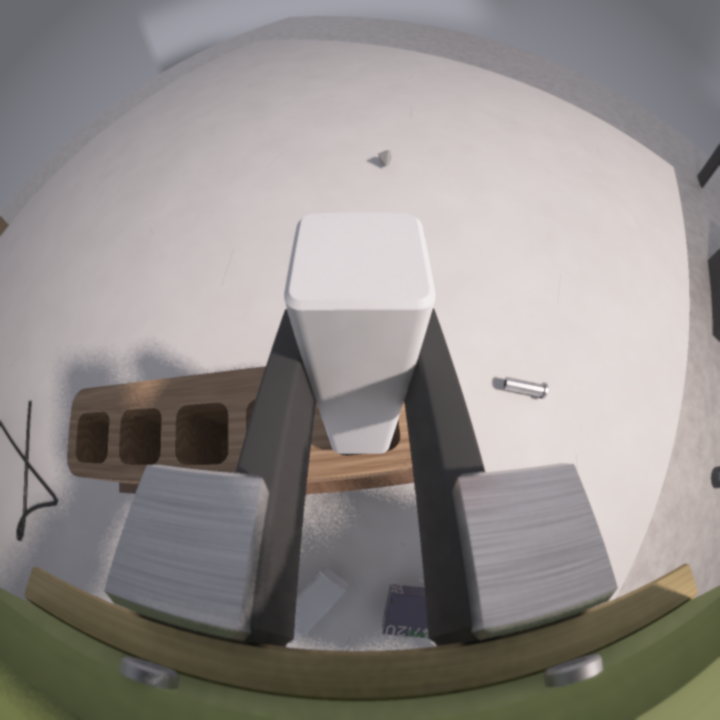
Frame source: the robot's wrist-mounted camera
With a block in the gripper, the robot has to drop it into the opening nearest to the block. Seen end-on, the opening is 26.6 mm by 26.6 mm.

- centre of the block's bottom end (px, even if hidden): (360, 427)
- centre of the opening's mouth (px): (363, 419)
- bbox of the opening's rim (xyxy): [327, 383, 402, 457]
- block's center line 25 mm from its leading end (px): (360, 403)
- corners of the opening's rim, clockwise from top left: (327, 391), (393, 383), (402, 449), (332, 457)
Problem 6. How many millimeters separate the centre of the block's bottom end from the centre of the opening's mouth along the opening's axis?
Hard to tell when looking along the axis: about 0 to 11 mm. A look from the side would settle it.
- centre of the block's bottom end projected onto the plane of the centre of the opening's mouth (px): (360, 429)
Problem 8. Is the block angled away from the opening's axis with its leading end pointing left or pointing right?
left
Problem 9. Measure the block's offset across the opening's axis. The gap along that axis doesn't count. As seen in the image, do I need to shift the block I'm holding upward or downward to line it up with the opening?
upward
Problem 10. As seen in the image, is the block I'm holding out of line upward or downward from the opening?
downward
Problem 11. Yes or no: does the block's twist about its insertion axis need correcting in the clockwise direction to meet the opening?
No
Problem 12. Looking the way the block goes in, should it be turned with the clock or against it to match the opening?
Against it
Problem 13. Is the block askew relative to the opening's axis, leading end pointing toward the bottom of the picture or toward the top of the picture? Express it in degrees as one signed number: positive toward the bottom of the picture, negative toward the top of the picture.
7
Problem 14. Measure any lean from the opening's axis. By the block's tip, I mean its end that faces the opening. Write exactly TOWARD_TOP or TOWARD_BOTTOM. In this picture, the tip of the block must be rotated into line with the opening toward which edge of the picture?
TOWARD_TOP
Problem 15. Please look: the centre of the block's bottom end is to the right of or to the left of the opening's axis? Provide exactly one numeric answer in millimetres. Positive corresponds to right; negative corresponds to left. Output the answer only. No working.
-1.2
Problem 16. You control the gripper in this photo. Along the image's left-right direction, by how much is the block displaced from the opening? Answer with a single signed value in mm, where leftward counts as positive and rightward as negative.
+1.2 mm
